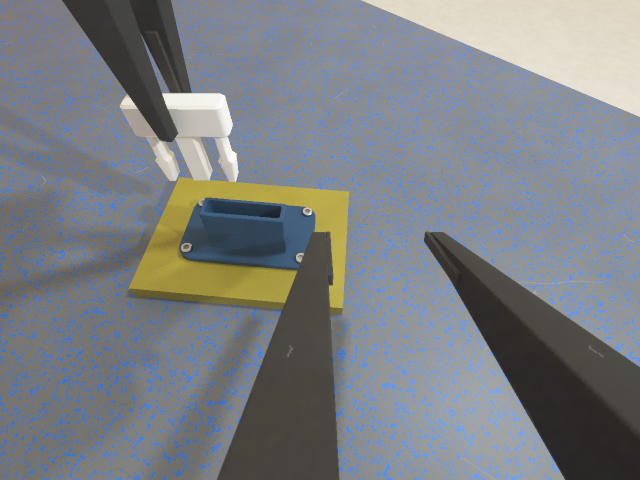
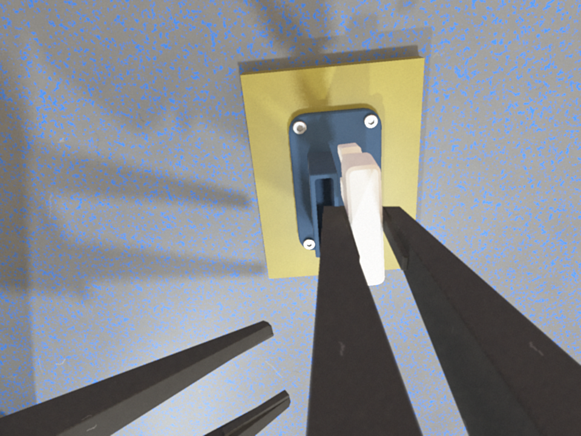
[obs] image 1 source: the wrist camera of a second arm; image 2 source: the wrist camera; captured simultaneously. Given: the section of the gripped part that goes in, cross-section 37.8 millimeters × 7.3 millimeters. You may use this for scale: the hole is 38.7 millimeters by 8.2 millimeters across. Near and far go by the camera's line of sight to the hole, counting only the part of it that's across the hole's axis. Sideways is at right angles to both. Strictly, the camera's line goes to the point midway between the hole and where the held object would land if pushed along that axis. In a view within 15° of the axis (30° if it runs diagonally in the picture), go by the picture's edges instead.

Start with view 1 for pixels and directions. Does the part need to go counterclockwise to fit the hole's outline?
No
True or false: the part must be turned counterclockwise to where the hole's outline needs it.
False
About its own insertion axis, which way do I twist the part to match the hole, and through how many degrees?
Clockwise, through 2 degrees.
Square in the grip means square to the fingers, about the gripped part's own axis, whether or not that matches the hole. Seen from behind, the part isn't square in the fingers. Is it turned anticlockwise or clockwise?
anticlockwise
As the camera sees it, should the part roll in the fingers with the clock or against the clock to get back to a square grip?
with the clock
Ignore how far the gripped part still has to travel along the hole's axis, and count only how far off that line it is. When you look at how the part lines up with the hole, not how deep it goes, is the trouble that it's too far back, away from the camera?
Yes
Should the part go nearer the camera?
Yes
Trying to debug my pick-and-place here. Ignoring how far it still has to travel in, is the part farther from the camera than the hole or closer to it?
Farther
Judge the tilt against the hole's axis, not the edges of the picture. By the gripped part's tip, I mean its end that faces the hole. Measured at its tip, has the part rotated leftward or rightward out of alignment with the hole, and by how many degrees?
Rightward, 3°
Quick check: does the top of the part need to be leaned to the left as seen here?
No.
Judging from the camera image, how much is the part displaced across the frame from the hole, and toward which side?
14.1 mm toward the left
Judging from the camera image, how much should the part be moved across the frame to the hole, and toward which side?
14.1 mm toward the right
